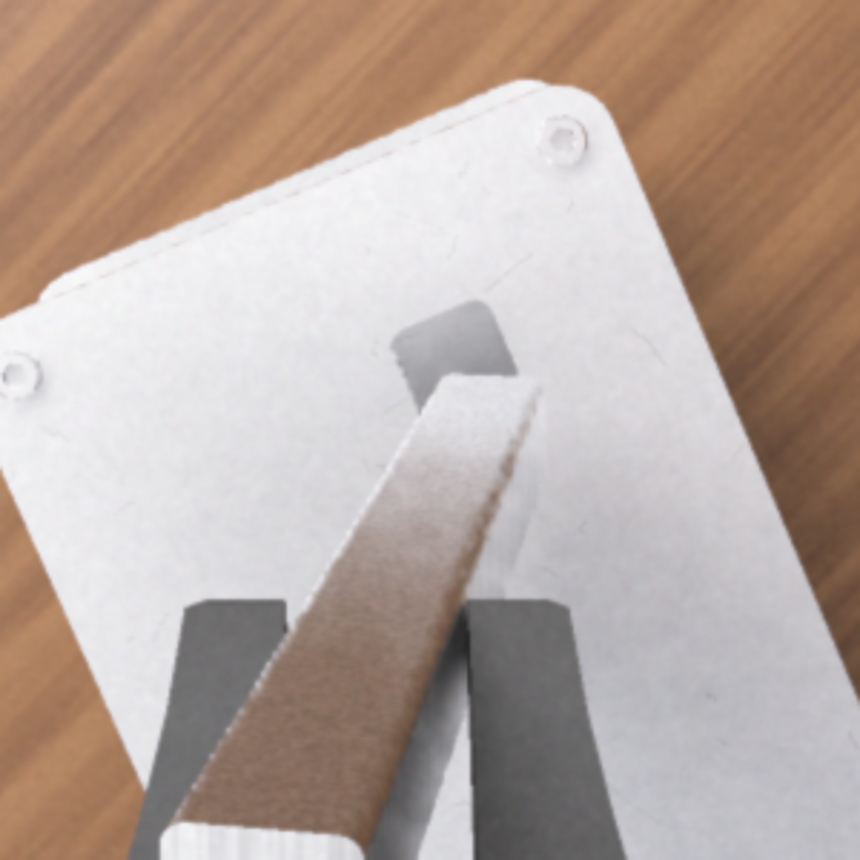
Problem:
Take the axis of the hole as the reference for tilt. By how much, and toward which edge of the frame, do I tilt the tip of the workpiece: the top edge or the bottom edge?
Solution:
5° toward the bottom edge
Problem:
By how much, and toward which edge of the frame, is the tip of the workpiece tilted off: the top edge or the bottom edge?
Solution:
5° toward the top edge
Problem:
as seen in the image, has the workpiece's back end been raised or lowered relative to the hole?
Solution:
it's been lowered.
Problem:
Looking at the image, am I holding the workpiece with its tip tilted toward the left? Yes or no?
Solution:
No
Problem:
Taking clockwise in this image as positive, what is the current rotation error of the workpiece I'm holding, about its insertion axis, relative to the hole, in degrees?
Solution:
+23°
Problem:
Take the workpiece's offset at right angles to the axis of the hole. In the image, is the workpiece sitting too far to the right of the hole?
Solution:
Yes
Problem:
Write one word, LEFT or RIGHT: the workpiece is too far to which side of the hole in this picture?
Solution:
RIGHT
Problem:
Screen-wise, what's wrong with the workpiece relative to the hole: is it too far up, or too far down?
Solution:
It's too far down on the screen.
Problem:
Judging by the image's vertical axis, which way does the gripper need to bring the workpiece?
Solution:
Up
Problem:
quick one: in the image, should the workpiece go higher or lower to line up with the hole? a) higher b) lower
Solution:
a
